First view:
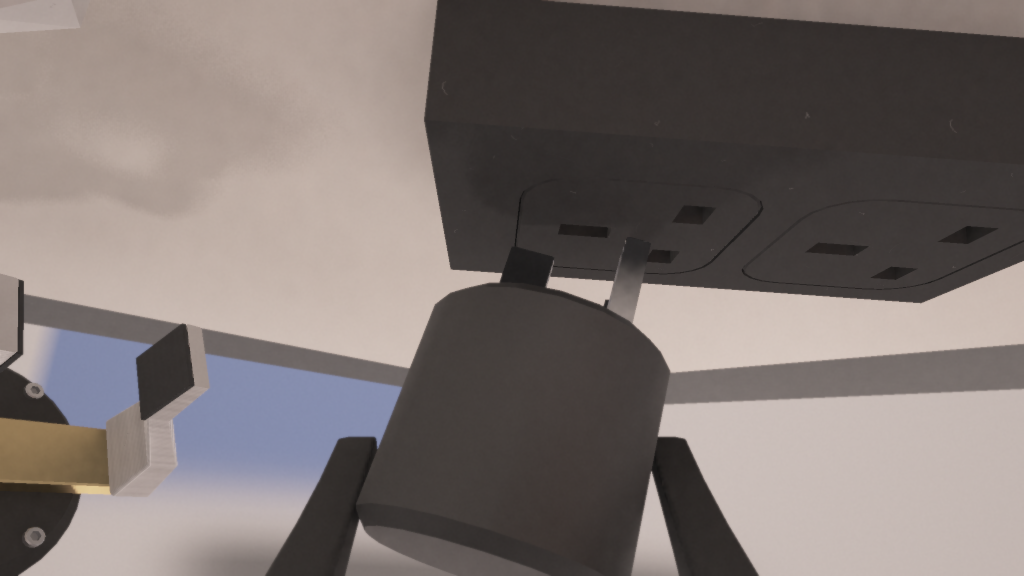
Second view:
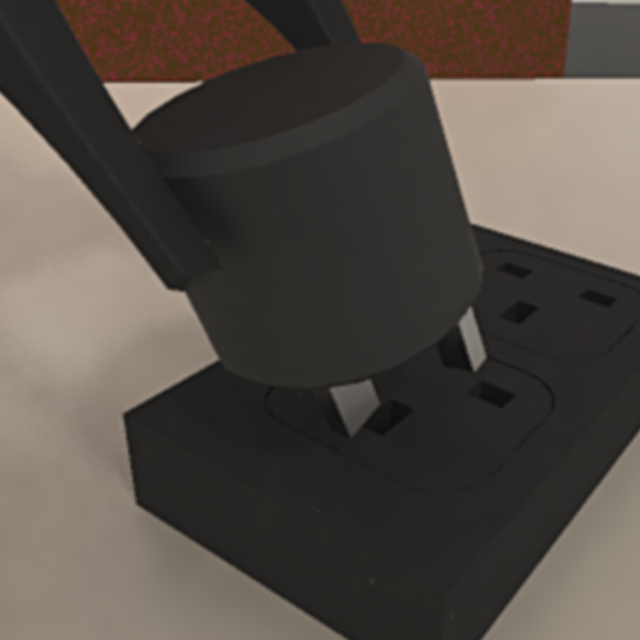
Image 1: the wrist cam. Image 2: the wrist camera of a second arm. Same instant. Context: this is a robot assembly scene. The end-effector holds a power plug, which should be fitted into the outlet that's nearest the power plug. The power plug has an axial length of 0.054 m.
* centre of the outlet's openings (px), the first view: (625, 233)
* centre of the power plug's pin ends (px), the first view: (572, 266)
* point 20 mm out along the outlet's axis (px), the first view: (622, 340)
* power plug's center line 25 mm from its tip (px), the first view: (536, 390)
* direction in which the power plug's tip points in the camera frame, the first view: [0.28, -0.84, 0.47]
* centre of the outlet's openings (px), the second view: (412, 396)
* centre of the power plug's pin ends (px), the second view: (383, 390)
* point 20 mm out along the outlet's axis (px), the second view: (416, 299)
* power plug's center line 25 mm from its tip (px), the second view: (335, 267)
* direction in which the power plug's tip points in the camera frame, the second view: [0.24, 0.84, 0.49]
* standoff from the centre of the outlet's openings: 7 mm
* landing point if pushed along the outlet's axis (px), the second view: (382, 423)
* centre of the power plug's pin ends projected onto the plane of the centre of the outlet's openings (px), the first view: (574, 231)

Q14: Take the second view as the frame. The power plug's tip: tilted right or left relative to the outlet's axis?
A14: right

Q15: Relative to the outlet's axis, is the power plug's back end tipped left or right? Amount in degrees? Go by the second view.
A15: 17.9° left

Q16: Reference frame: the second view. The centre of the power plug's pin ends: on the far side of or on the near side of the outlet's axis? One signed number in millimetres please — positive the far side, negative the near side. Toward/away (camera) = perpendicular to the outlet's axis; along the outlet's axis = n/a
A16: -8

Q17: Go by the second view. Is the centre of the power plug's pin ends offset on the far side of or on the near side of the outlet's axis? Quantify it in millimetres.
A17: 8 mm to the near side

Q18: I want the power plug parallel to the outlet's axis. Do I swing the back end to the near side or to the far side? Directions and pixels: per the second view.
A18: far side

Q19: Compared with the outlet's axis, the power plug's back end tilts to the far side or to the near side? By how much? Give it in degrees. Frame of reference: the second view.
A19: 3.5° to the near side

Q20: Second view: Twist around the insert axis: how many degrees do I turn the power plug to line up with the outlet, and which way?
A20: 1.8°, clockwise
